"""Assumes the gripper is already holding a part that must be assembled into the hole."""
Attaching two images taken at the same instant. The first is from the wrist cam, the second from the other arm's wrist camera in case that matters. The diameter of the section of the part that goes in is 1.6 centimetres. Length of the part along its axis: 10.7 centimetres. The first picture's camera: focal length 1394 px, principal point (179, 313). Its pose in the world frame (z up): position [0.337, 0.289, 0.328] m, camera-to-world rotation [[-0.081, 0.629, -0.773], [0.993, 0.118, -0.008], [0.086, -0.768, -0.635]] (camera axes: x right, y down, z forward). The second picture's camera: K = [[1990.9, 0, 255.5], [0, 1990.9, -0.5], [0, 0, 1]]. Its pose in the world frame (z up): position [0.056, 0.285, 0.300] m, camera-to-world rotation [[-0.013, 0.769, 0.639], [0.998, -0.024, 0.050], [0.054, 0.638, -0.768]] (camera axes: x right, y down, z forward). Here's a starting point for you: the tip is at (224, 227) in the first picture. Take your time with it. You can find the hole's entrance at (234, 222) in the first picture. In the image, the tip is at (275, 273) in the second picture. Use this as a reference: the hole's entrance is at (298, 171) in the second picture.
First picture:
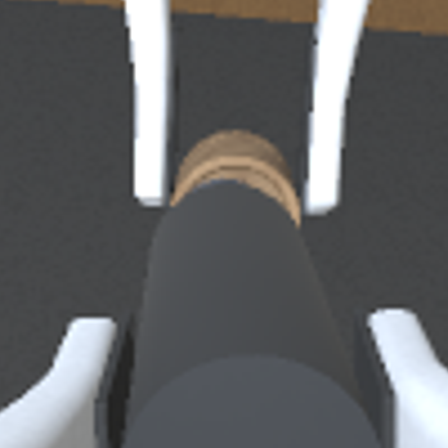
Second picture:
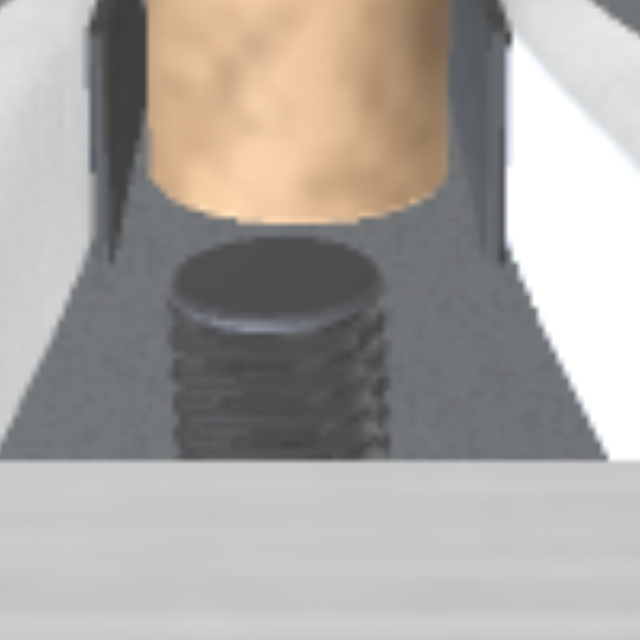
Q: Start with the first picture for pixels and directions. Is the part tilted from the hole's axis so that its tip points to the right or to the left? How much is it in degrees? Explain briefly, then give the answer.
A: Tip at (224, 227)
50 mm back along its center line: (232, 307)
If it were straight, that would be at (221, 307)
The difference has a component of 11.0 px to the right
At about 8.42 px/mm, that's 11.0 / 8.42 = 1.3 mm
Its tail end leans asin(1.3 / 50) = 1° that way, so its tip points to the left
Final answer: Left, 1°

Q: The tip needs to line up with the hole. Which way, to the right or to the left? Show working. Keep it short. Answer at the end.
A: Tip at (224, 227), hole at (234, 222)
Gap along the axis ≈ 7.6 mm
Pushed straight in, it lands at (224, 218)
Its miss has a component of 10.3 px to the left
Scale that way ≈ 6.3 px/mm
Offset = 10.3 / 6.3 = 1.6 mm
Final answer: Right
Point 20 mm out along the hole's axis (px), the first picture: (235, 247)
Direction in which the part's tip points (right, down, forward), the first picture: [0.01, -0.25, 0.97]
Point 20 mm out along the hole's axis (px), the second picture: (300, 428)
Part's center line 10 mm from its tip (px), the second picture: (280, 401)
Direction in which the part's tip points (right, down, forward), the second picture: [-0.04, -0.97, -0.26]
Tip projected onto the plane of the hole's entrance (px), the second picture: (275, 173)
